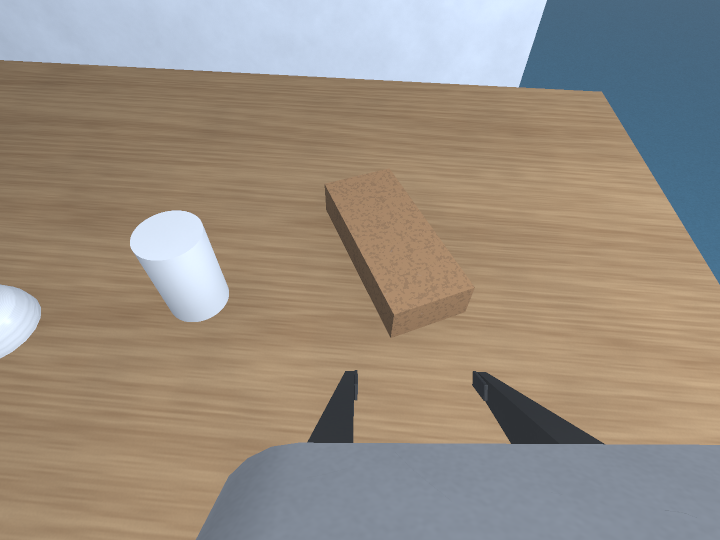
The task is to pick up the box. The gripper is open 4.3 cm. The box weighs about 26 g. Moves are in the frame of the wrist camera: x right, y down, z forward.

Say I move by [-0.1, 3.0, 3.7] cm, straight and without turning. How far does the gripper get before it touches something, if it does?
About 4.1 cm

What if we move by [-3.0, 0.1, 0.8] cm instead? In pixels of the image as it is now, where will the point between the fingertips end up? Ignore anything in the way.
[335, 374]

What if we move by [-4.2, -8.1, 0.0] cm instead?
[303, 162]

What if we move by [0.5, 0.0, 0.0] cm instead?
[428, 377]

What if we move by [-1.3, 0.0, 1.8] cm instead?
[376, 366]
